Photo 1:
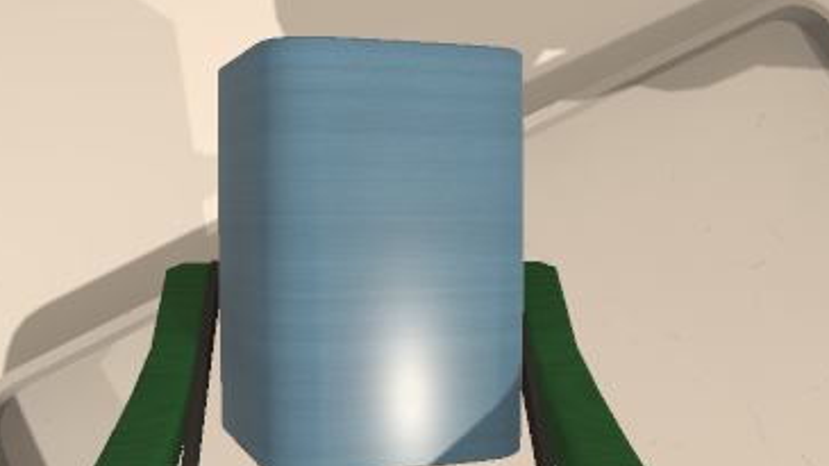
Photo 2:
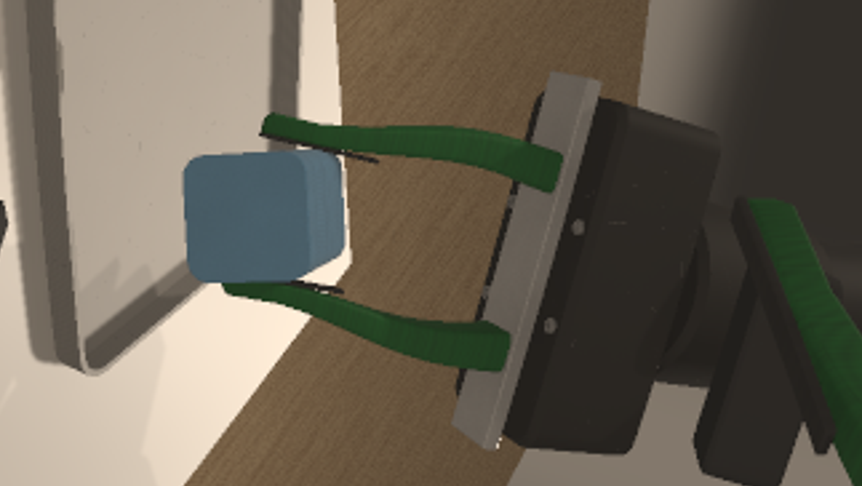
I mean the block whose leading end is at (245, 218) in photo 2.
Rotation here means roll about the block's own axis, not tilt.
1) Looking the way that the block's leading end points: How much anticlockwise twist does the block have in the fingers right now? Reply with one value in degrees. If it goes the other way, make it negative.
-18
